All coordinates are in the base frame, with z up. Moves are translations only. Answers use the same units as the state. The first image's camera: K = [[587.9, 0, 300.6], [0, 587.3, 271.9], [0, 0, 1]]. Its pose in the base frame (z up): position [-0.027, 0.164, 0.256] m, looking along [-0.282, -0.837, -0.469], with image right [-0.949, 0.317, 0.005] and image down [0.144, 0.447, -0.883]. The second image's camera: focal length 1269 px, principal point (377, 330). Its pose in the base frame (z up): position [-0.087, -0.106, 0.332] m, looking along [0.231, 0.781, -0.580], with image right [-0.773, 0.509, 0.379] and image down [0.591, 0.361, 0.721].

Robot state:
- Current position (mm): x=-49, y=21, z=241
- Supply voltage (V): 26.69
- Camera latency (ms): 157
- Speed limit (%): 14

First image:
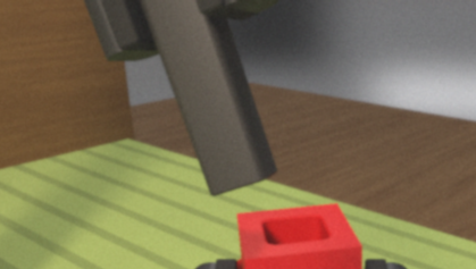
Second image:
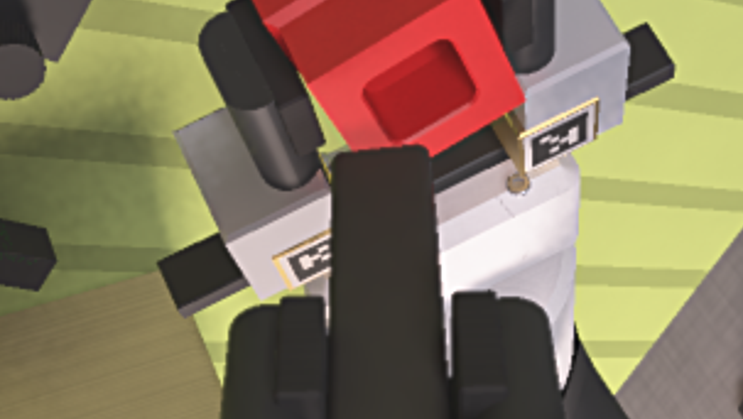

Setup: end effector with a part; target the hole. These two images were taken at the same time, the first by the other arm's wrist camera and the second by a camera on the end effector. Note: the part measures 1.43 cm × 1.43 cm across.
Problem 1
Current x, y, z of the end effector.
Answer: x=-49, y=21, z=241

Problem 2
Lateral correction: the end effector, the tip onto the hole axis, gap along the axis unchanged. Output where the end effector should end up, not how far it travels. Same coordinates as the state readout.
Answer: x=-60, y=23, z=242

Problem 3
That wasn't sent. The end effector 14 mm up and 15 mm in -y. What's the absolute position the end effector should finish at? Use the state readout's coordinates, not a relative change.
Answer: x=-49, y=6, z=255
